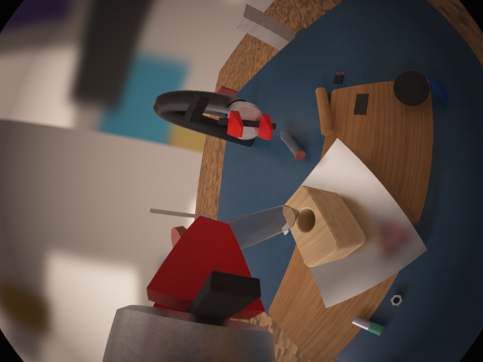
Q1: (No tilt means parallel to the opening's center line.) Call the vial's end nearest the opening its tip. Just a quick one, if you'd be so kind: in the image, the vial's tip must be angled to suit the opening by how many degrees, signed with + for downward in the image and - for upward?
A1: +14.8°
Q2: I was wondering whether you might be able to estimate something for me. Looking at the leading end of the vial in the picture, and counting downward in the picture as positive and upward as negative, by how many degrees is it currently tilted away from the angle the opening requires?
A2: -14.8°
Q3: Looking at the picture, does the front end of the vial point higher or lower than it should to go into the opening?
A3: higher
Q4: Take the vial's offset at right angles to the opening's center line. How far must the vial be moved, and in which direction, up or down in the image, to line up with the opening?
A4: 7.7 mm down
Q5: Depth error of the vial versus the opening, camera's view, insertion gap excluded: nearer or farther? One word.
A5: farther
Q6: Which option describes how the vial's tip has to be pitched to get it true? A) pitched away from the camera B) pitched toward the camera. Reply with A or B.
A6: B
